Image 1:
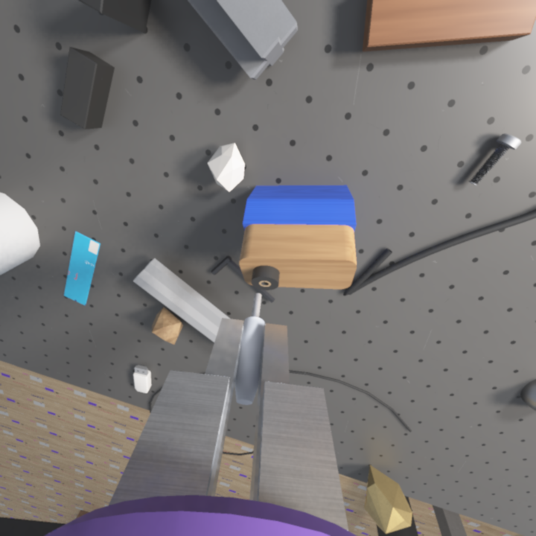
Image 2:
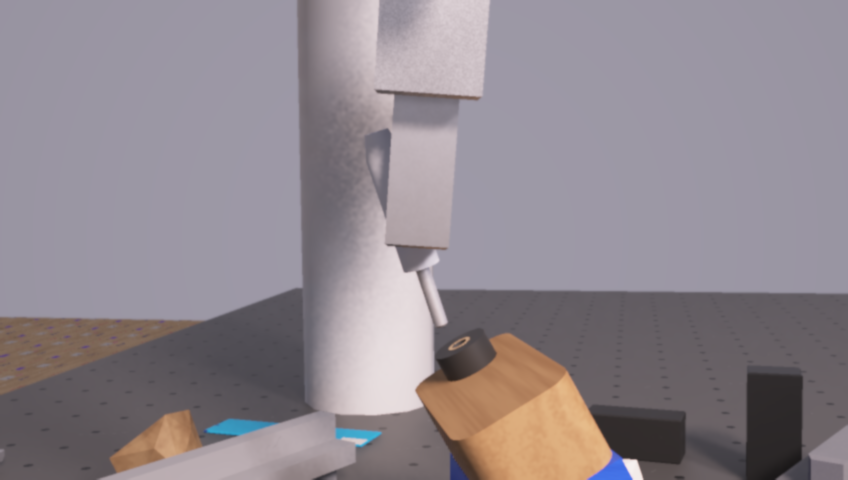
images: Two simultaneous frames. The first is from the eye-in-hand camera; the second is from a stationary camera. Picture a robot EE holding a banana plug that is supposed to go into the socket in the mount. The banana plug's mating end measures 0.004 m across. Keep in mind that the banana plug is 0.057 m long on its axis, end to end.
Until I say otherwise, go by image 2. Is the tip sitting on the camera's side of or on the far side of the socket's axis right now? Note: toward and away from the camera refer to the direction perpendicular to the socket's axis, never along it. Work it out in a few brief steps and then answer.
Image 2: tip at [441, 325], socket at [459, 343]
Image 1: tip at [258, 294], socket at [265, 283]
Let g be the gap along the axis, d the offset away from image 2's camera, and s the offset to the right in image 2
s ≈ -1.9 mm
In image 2 it looks 6.7 mm out along the axis: 0.97 g + 0.25 d = 6.7
In image 1 it looks -3.2 mm across the axis (right is positive): -1.0 d - 0.06 s = -3.2
Solving: g = 6.1 mm, d = 3.3 mm
Final answer: Far side

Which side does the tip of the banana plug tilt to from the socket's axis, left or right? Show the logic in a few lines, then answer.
Tip at [441, 325]
50 mm back along its center line: [384, 156]
If it were straight, that would be at [352, 170]
The difference has a component of 34.3 px right
At about 3.66 px/mm, that's 34.3 / 3.66 = 9.4 mm
Its rear end leans asin(9.4 / 50) = 11° that way, so its tip points left
Final answer: Left

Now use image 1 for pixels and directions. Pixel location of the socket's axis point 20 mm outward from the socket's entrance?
[261, 317]

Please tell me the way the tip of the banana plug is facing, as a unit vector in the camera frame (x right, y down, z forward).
[0.08, -0.74, 0.67]

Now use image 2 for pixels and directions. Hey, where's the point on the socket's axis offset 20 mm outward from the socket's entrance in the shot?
[424, 282]

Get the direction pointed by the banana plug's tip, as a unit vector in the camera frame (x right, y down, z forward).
[0.31, 0.94, 0.15]

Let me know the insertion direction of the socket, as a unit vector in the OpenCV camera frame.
[0.49, 0.86, 0.15]

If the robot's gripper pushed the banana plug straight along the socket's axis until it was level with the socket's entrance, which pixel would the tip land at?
[451, 344]

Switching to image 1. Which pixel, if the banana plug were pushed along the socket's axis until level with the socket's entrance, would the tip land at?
[259, 284]

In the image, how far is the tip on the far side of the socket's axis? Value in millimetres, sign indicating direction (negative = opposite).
2.1
